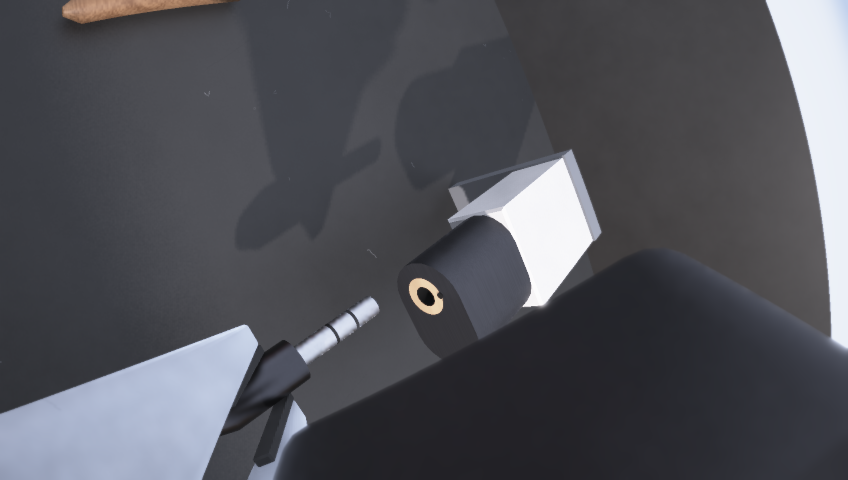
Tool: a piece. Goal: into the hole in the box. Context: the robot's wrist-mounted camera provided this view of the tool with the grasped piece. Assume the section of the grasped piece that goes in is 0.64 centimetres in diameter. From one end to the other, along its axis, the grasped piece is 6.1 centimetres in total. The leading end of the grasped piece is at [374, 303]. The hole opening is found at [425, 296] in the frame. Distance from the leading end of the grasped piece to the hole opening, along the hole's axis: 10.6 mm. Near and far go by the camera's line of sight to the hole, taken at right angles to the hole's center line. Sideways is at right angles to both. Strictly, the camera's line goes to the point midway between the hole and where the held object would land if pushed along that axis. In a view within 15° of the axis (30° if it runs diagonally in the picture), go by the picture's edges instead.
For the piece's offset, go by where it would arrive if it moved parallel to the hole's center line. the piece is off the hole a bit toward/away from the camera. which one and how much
away, 7.7 mm
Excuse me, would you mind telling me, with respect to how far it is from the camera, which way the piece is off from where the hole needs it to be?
Too far from the camera
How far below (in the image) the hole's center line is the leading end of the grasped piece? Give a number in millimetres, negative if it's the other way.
-8.2
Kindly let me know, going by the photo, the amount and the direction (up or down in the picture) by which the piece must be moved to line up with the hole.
Down, 8.2 mm
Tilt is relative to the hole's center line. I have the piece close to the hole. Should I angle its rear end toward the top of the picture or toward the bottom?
Bottom
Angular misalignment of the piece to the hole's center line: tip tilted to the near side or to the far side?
Near side
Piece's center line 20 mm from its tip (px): [323, 340]
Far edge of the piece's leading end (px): [371, 306]
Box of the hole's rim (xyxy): [416, 286, 434, 306]
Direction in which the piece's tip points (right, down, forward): [0.65, -0.44, 0.62]
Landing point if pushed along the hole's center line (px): [396, 285]
